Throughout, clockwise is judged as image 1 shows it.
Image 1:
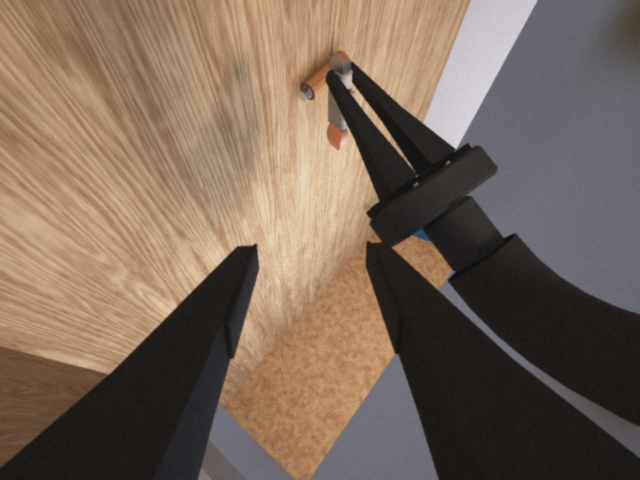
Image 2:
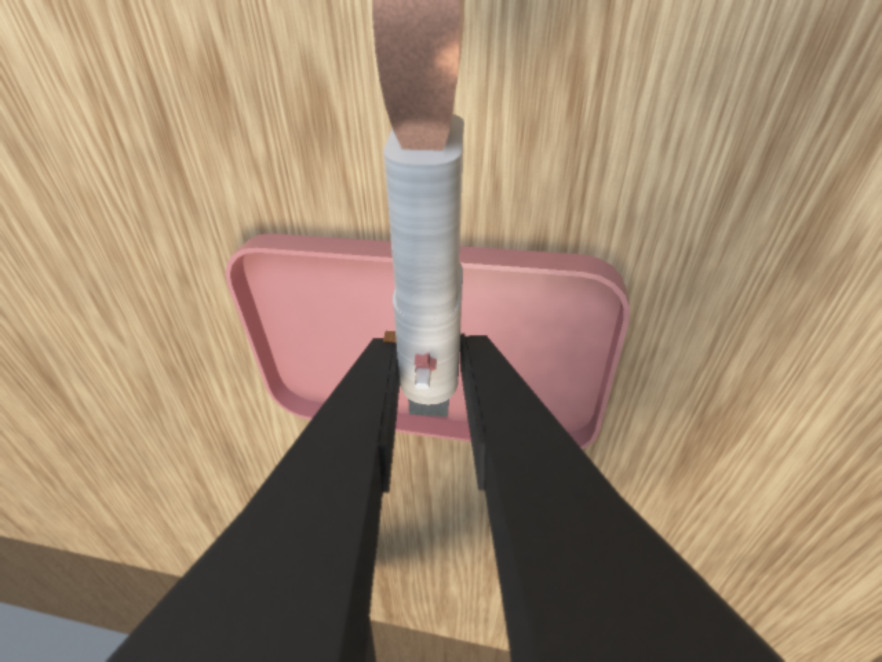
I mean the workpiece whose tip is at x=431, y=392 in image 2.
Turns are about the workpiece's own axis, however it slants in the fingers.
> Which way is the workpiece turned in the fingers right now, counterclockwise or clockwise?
counterclockwise

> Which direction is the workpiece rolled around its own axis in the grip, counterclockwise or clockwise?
counterclockwise
